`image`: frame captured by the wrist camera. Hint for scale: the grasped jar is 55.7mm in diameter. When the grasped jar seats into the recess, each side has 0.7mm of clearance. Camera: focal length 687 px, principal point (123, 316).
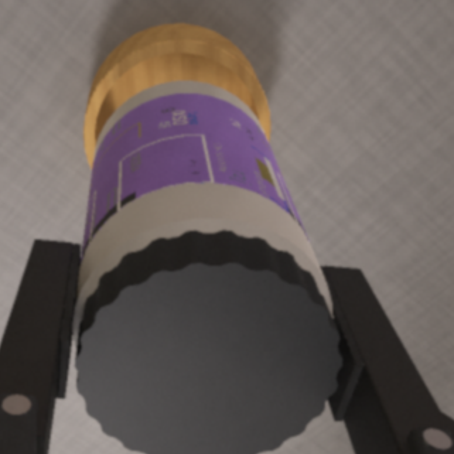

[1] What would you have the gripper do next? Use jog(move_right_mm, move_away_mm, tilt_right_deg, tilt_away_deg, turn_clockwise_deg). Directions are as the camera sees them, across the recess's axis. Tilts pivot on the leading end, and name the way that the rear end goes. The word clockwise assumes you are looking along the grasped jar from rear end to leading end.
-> jog(0.0, -0.1, 0, 0, 0)
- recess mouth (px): (176, 137)
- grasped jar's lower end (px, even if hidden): (180, 166)
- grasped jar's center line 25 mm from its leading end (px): (184, 202)
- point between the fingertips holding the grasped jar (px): (194, 281)
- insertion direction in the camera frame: [0.02, -0.59, 0.81]
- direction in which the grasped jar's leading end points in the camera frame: [0.02, -0.59, 0.81]
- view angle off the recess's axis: 22 degrees
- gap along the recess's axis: 24.4 mm
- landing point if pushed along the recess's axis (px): (176, 137)
